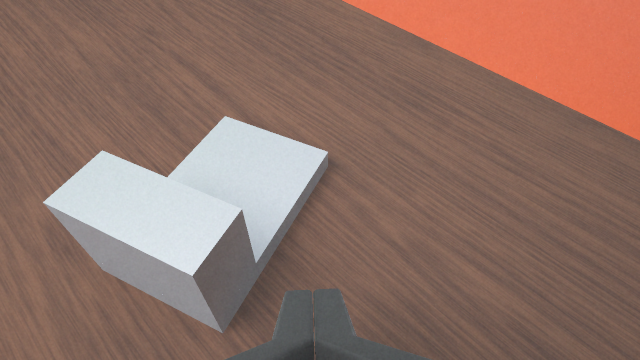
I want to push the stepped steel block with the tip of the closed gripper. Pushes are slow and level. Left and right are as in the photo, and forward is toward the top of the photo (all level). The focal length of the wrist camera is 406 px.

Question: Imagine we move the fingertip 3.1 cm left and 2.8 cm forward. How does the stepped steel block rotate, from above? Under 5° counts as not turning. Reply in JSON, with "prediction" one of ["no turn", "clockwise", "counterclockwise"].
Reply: {"prediction": "no turn"}

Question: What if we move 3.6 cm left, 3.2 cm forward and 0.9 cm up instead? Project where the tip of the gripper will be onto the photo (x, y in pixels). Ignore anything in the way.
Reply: [201, 215]

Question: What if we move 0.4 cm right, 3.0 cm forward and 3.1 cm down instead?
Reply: [326, 277]
